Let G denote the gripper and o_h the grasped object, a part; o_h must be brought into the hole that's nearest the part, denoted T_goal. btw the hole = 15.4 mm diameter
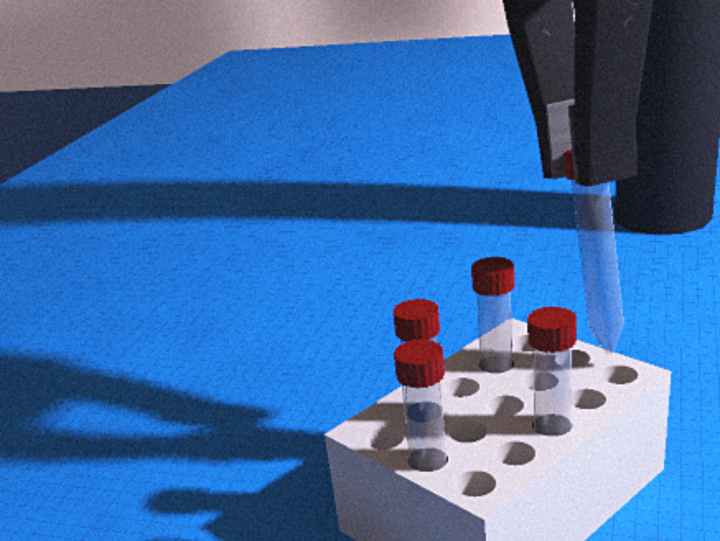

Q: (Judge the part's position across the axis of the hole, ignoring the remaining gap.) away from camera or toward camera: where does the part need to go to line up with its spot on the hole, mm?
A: toward camera, 6.9 mm
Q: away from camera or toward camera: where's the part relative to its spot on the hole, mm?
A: away from camera, 6.9 mm
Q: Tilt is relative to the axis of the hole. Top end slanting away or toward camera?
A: away
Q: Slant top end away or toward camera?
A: toward
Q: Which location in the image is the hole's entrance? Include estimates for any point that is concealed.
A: [619, 374]
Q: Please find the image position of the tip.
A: [609, 352]
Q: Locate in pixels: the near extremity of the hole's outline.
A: [618, 384]
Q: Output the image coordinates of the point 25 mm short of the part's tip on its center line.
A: [603, 296]
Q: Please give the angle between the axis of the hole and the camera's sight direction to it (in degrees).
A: 58
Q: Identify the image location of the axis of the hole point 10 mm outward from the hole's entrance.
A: [619, 353]
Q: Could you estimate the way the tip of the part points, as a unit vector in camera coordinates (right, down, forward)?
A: [0.21, 0.91, 0.36]
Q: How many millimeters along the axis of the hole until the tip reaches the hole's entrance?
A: 6.6 mm
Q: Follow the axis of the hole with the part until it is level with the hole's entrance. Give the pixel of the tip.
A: [609, 365]
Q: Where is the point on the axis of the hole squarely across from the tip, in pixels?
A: [619, 360]
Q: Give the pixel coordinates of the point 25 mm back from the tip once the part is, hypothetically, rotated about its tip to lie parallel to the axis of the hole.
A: [611, 299]
